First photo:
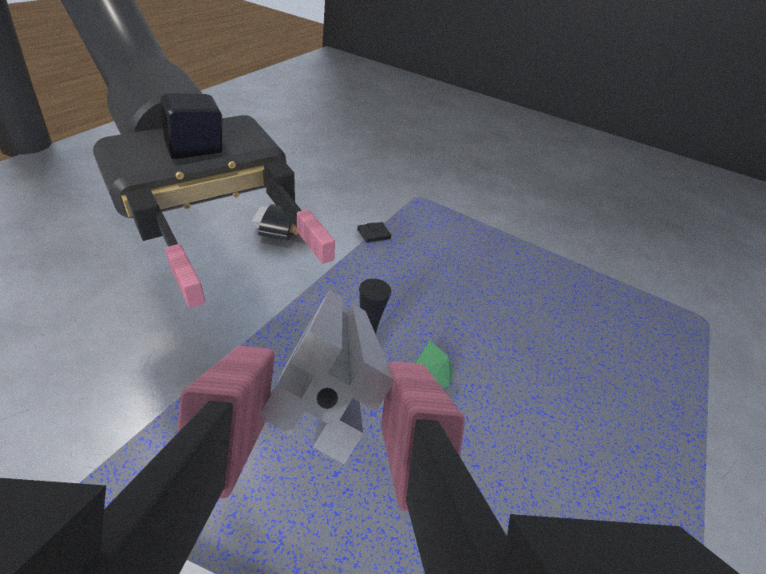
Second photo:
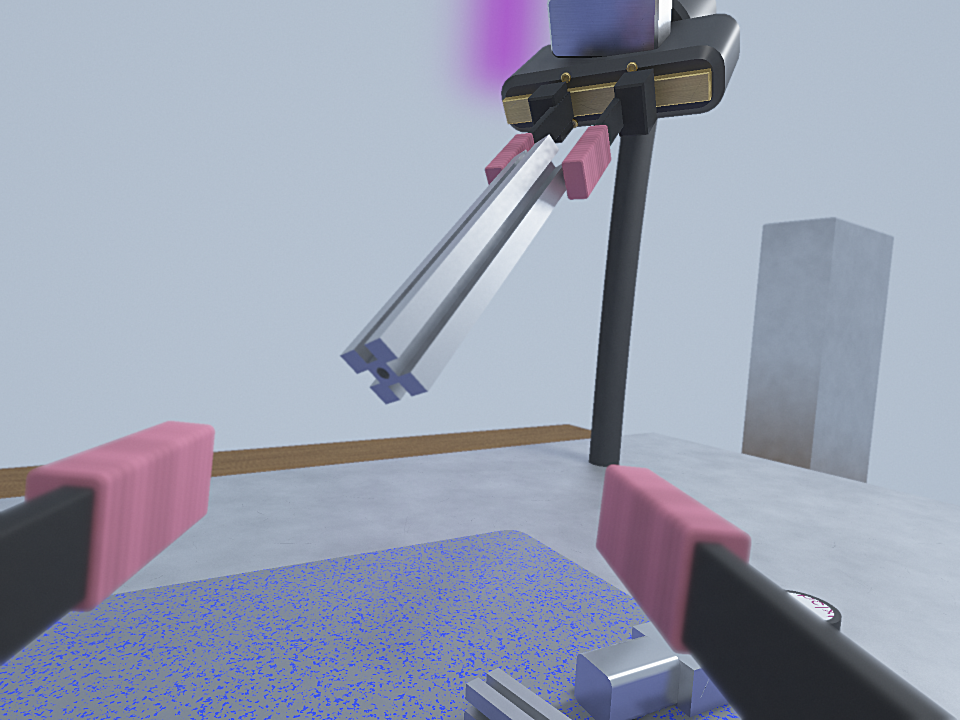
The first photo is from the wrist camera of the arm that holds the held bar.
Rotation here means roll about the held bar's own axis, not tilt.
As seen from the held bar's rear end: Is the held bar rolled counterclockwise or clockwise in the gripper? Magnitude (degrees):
clockwise, 24 degrees
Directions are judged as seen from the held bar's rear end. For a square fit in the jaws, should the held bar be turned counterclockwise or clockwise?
counterclockwise
